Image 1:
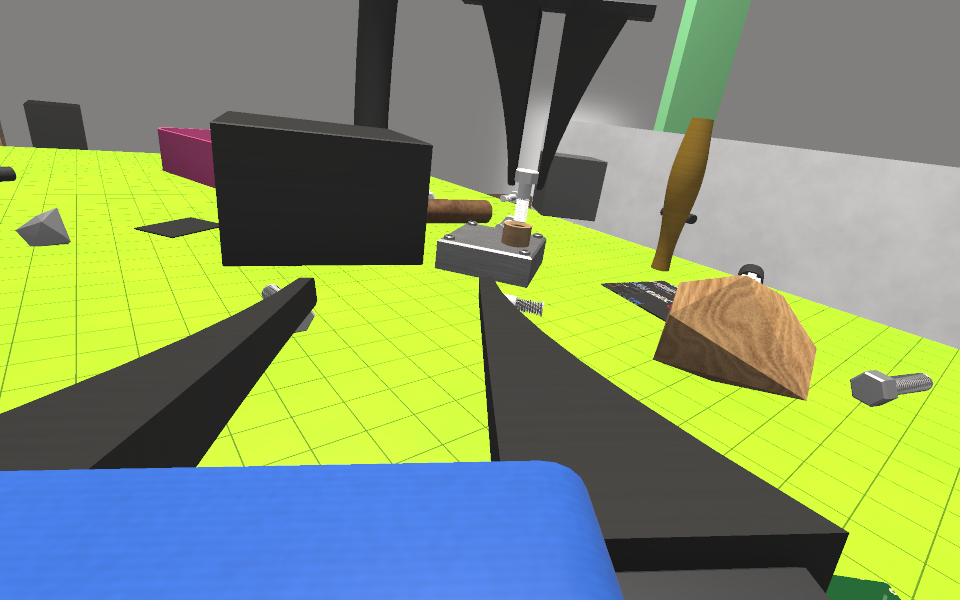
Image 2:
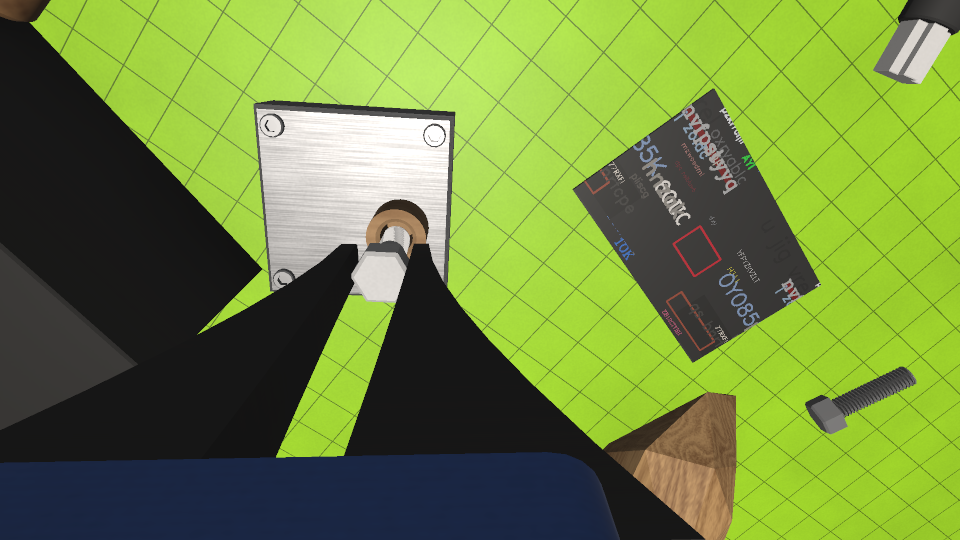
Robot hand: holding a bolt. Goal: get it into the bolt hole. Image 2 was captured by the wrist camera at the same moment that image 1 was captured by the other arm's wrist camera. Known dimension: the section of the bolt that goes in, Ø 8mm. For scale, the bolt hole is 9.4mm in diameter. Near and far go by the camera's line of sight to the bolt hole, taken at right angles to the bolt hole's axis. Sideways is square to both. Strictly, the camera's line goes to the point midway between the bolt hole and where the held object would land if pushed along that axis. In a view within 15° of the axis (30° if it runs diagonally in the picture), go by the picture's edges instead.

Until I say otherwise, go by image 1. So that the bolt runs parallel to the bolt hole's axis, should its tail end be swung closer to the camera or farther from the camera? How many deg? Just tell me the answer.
0°
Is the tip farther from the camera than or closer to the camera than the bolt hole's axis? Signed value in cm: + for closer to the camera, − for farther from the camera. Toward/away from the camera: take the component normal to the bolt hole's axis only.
-0.05
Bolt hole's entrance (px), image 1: (518, 224)
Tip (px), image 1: (519, 221)
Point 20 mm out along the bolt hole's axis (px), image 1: (523, 191)
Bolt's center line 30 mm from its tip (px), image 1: (527, 170)
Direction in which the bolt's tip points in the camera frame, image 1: [-0.13, 0.92, 0.37]
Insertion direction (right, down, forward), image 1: [-0.13, 0.92, 0.37]
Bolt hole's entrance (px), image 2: (395, 238)
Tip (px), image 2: (396, 239)
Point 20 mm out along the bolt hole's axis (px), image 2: (386, 262)
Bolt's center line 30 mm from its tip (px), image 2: (381, 278)
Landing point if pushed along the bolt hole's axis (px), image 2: (397, 236)
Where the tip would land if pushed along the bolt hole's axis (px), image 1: (519, 224)
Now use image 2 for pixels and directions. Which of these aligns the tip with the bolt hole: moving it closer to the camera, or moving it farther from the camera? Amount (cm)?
Farther, 0.07 cm
